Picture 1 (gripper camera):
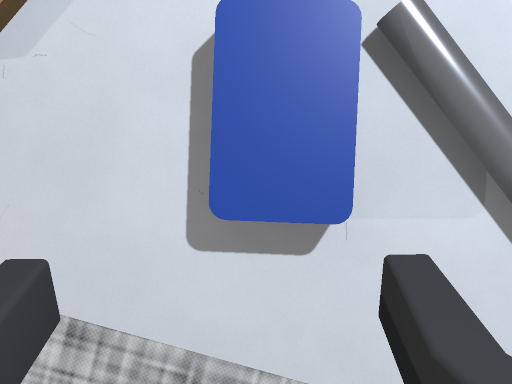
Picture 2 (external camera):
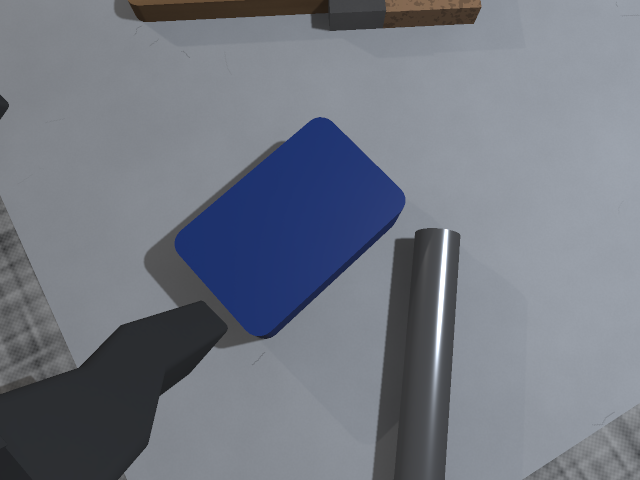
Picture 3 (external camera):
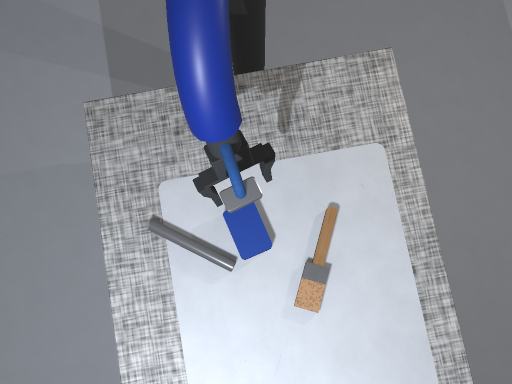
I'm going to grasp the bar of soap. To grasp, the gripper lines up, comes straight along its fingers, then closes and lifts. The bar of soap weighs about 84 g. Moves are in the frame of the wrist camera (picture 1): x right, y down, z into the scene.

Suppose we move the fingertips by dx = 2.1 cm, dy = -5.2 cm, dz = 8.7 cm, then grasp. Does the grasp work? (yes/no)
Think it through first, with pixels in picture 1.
Open fingertips: [201, 113] and [375, 110]
Their height above the table: 1.0 cm
Way in: clear.
The fingers overlap it by 1.8 cm from their tips.
Width at the pads: 5.3 cm
Once gripped, the pads press on it head-on.
Weight: about 84 g
Center of mass: [283, 114]
The pads can hold that.
Answer: yes

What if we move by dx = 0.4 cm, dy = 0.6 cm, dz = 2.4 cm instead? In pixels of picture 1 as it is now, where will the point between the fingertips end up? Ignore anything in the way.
[239, 293]

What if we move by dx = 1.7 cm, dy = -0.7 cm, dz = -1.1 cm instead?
[304, 264]

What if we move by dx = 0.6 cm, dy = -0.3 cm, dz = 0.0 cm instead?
[245, 277]

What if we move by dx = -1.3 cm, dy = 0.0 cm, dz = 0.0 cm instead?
[156, 291]

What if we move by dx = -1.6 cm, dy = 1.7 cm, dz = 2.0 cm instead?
[160, 342]
